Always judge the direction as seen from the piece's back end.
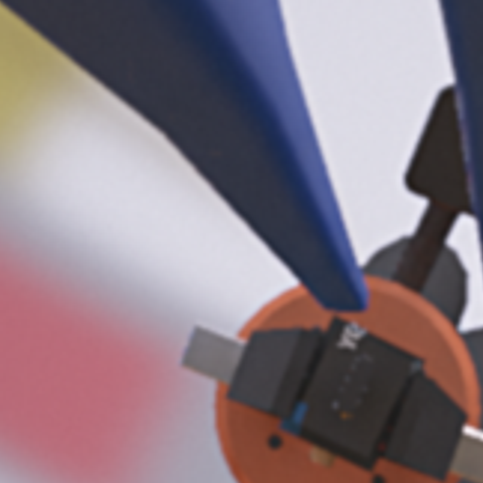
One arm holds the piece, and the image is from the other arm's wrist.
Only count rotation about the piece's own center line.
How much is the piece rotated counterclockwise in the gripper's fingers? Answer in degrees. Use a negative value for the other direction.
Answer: +5
